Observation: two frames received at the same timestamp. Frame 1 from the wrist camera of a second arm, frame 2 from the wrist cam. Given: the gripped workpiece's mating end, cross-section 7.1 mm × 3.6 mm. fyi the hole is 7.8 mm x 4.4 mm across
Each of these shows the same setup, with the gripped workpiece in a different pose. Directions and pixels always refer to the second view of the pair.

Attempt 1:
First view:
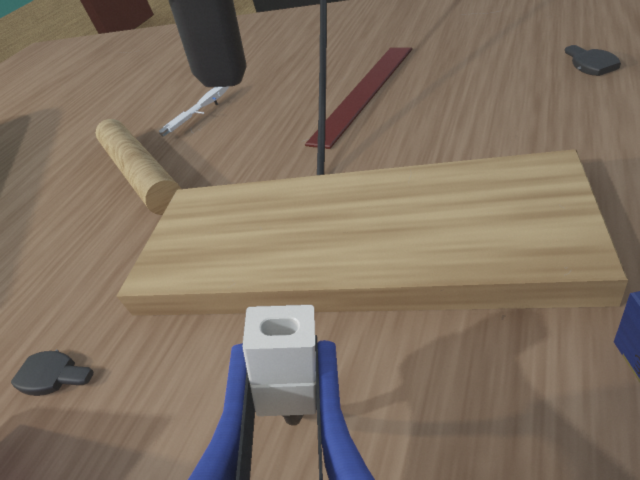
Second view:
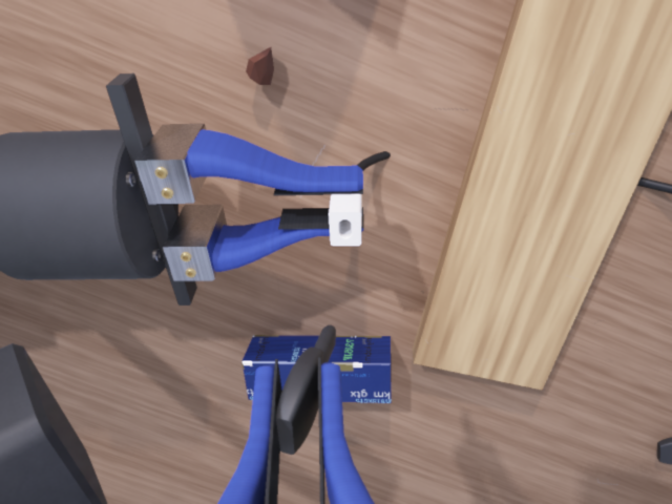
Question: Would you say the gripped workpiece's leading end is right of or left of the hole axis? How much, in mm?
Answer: Left, 1.8 mm
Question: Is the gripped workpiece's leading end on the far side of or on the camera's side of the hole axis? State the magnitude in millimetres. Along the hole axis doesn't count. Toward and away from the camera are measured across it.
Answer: Camera's side, 3.8 mm
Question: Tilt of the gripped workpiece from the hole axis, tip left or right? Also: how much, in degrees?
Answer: Right, 14°
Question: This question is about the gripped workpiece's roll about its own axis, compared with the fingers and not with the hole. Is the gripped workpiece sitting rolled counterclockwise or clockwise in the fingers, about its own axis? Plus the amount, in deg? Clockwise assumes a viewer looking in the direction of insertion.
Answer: Clockwise, 1°
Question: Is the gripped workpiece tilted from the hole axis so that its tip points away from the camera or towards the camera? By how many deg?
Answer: Away, 2°
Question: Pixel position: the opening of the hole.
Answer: [345, 229]
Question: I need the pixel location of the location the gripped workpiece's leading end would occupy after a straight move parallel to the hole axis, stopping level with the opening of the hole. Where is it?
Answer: [340, 219]

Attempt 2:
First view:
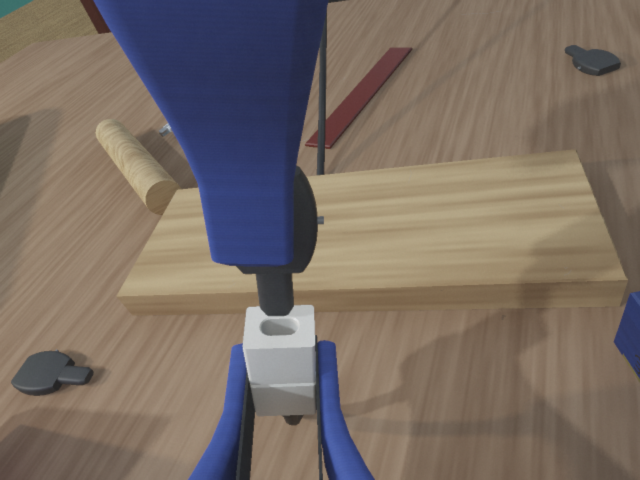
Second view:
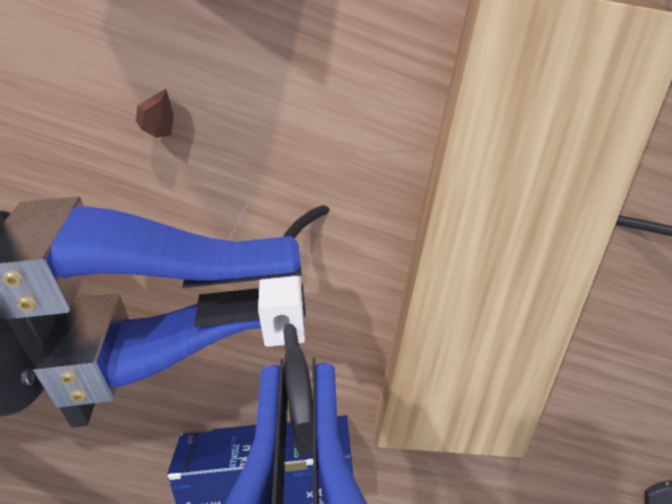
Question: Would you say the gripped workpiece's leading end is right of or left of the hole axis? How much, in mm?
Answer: Right, 1.9 mm
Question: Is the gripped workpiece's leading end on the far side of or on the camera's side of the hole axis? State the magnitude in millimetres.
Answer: Camera's side, 0.5 mm
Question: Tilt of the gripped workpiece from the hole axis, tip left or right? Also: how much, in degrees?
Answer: Left, 5°
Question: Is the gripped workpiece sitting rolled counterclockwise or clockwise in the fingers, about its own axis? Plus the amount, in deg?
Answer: 0°
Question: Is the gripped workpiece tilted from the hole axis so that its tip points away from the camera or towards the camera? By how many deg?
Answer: Away, 1°
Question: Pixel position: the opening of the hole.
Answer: [282, 326]
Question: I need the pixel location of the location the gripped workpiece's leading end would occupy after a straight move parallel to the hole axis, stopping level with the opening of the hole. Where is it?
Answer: [289, 324]

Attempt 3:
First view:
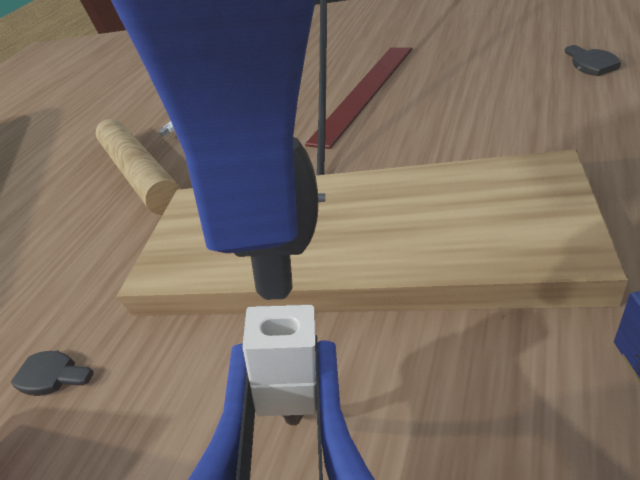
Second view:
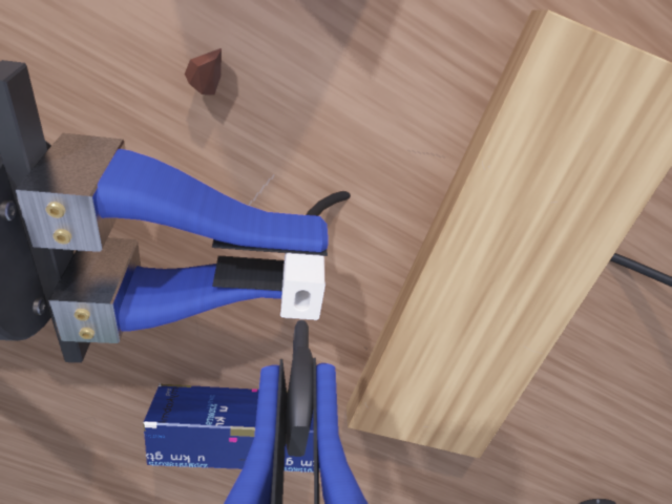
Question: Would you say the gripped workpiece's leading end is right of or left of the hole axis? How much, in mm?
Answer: Left, 0.2 mm
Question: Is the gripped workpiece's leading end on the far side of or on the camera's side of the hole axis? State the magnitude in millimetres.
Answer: Camera's side, 0.3 mm
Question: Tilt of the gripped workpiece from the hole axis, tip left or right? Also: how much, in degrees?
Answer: 0°
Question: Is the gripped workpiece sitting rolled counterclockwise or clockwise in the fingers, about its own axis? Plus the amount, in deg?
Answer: Clockwise, 9°
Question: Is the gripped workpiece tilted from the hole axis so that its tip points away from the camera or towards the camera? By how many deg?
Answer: 0°
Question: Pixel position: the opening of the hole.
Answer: [302, 300]
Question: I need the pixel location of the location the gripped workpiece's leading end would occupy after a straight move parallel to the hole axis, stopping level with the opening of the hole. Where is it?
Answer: [301, 300]
